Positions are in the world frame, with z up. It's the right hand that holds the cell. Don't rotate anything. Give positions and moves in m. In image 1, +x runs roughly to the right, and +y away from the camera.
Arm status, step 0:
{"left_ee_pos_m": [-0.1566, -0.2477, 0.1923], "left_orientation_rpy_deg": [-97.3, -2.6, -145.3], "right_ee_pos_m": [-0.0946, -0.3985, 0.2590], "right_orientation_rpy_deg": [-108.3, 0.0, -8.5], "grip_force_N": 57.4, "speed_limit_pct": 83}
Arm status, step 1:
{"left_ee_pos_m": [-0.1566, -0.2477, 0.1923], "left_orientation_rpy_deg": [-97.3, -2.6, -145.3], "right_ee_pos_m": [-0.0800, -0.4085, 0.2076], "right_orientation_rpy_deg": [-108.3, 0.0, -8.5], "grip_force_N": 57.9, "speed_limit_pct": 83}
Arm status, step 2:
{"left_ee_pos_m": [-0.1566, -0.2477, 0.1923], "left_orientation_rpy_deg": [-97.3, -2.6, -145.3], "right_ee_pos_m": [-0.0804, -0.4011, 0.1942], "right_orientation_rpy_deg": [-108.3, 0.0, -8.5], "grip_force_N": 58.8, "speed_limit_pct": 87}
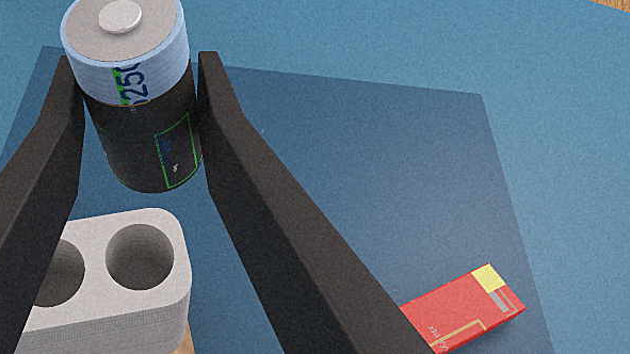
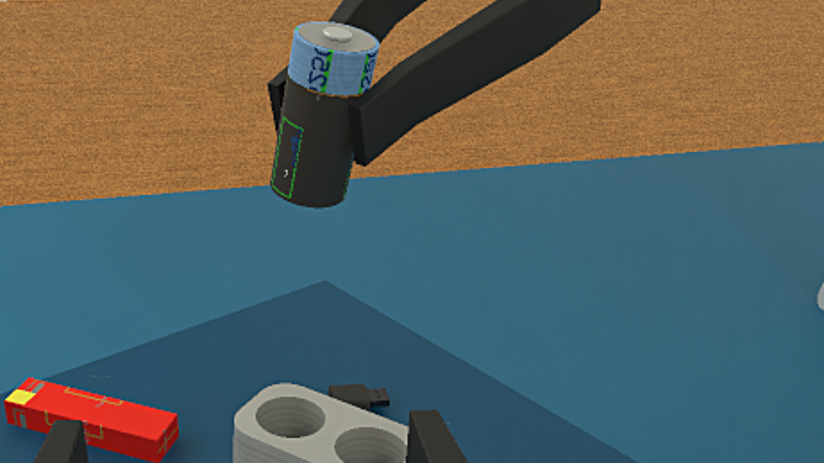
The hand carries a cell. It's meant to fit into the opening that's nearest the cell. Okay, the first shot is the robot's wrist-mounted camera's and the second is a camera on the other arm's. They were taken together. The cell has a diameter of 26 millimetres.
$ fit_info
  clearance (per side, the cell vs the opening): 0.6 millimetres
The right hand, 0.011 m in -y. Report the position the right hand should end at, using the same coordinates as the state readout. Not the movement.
[-0.0804, -0.4121, 0.1942]

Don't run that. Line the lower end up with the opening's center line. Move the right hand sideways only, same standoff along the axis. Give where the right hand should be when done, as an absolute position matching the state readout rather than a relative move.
[-0.0849, -0.3914, 0.1942]

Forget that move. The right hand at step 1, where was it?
[-0.0800, -0.4085, 0.2076]
